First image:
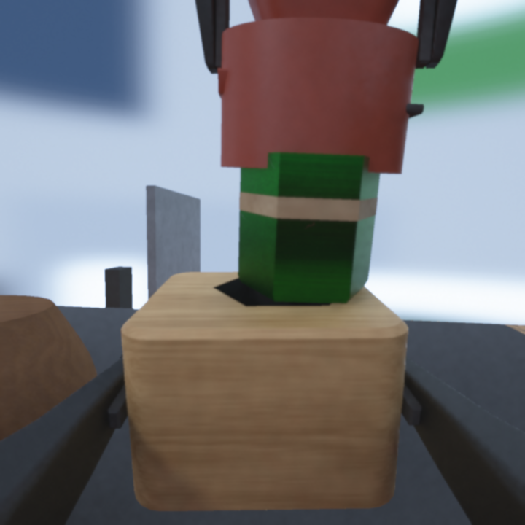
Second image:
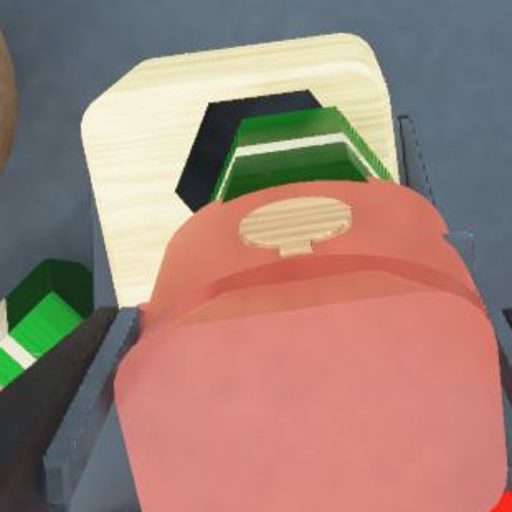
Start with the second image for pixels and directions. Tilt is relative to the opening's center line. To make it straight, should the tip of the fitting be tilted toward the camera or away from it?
The tip should be tilted 2° away from the camera.
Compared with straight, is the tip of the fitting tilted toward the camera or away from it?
The tip is tilted 2° toward the camera.
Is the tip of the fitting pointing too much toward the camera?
Yes
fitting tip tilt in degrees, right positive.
-3
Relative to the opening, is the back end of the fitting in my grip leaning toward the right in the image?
Yes
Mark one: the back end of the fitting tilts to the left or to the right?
right
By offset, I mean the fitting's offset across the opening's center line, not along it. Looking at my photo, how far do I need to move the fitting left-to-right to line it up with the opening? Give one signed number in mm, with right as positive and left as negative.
-5 mm
